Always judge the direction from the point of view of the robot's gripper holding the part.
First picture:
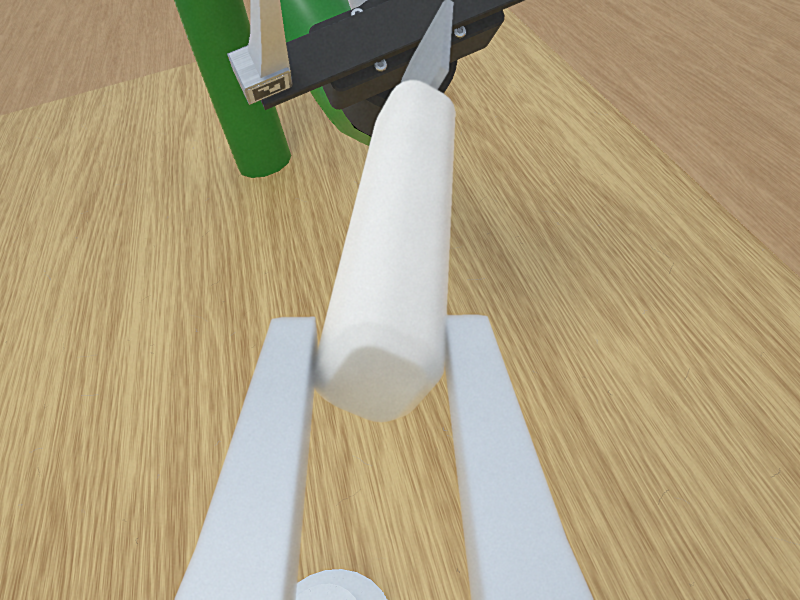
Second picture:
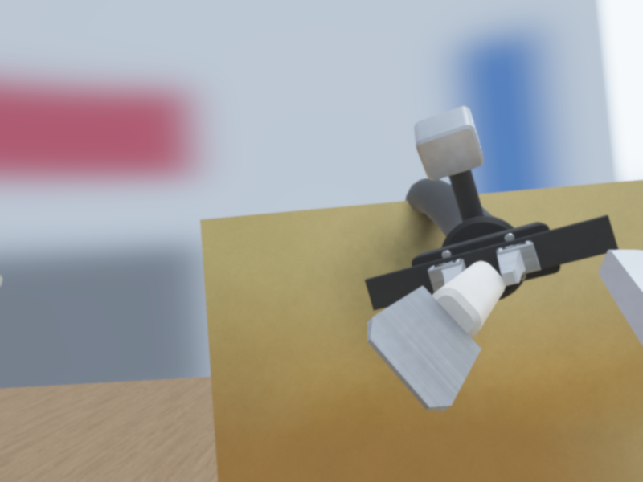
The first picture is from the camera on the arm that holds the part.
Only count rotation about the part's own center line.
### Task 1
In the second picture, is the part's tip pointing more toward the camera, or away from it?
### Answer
toward
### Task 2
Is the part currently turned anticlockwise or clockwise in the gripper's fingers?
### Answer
clockwise
